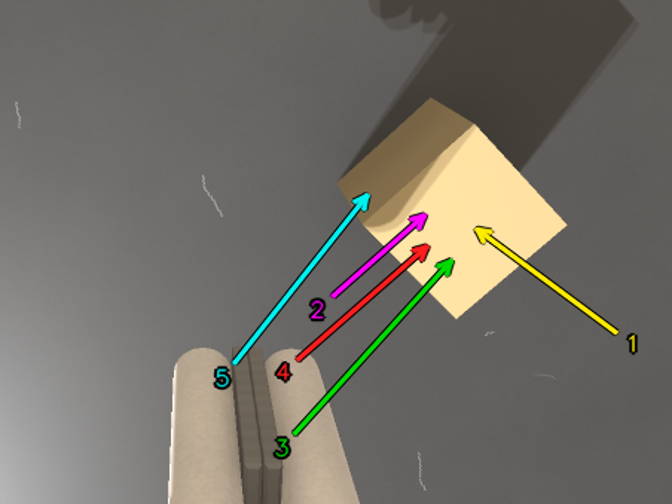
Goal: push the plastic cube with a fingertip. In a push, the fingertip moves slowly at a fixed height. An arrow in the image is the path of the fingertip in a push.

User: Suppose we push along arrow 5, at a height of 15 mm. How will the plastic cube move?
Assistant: It slides, and turns clockwise by about 35° (seen from above).
